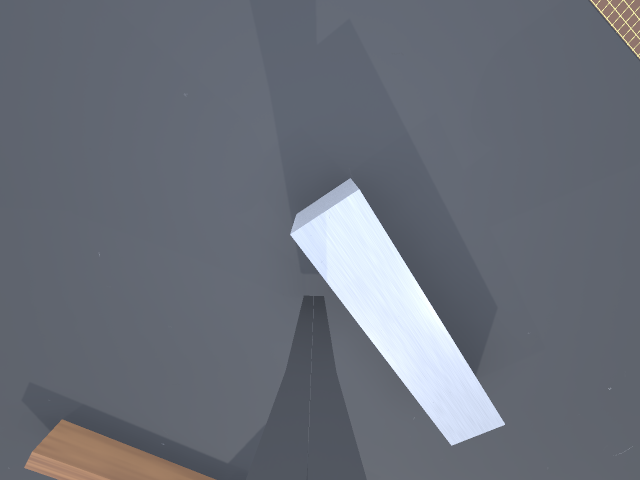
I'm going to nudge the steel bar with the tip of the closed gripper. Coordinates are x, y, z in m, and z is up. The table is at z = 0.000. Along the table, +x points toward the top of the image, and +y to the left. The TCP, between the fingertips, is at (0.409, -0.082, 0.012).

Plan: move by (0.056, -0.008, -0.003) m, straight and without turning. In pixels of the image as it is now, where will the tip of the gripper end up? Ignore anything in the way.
(328, 209)

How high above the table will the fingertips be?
0.009 m

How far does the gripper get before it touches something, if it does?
About 0.016 m
